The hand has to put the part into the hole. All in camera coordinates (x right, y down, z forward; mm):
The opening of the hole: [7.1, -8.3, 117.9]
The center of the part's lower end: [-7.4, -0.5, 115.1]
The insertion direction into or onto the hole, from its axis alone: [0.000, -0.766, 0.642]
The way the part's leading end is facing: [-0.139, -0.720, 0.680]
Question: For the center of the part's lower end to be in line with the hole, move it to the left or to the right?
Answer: Right
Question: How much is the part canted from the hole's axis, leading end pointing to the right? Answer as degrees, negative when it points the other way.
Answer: -8
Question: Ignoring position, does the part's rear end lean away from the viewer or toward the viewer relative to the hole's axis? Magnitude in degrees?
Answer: Toward, 3°
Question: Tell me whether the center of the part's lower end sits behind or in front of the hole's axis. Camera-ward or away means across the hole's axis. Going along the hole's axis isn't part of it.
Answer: Behind
